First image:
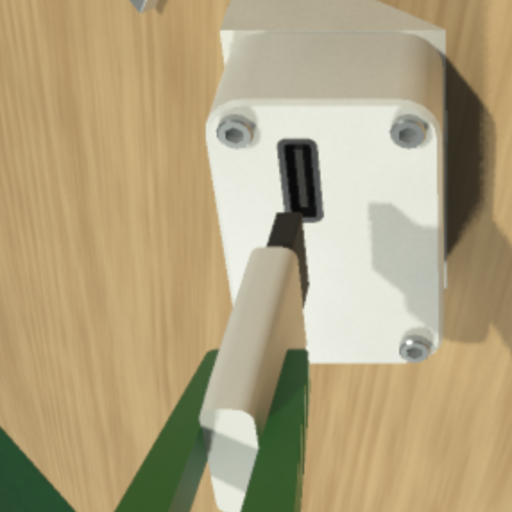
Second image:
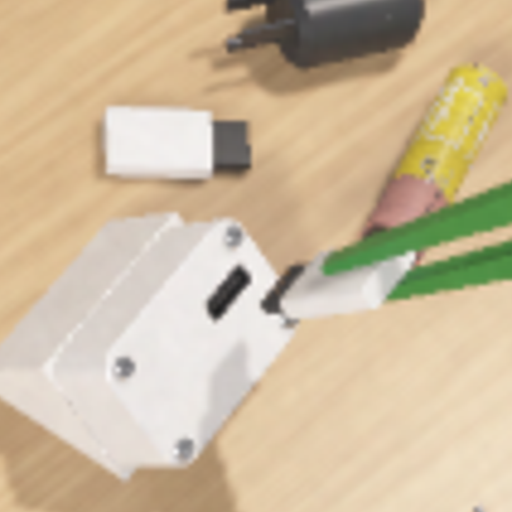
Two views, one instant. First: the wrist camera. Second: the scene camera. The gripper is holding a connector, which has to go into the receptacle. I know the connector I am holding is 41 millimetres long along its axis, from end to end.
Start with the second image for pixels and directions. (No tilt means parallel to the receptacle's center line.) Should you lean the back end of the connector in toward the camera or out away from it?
away

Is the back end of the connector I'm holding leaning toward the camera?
Yes.

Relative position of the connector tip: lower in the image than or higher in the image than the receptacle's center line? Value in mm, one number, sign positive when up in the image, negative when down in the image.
-1

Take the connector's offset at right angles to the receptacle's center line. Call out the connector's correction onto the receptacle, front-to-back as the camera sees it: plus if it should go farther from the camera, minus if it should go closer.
-1 mm

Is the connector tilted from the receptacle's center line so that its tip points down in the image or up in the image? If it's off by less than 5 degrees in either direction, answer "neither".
neither

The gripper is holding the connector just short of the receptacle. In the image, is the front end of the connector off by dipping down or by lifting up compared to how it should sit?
down
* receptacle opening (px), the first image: (300, 181)
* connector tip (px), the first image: (293, 249)
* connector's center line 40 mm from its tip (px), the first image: (236, 457)
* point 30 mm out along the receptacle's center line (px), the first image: (277, 304)
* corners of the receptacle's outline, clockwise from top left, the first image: (283, 143), (310, 143), (317, 217), (291, 217)
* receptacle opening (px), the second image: (228, 292)
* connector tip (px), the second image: (277, 290)
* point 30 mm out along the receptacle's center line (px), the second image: (307, 285)
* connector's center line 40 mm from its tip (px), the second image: (385, 273)
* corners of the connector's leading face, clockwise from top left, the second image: (289, 264), (298, 276), (266, 316), (257, 304)
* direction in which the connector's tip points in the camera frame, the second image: [-0.50, 0.08, 0.86]
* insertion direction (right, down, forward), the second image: [-0.53, 0.04, 0.85]
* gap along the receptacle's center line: 18 mm
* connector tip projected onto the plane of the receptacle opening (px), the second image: (230, 294)
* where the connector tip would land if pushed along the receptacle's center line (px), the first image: (306, 179)

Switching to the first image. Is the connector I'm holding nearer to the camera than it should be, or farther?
It's nearer than it should be.

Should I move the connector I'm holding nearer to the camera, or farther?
I should move it farther.
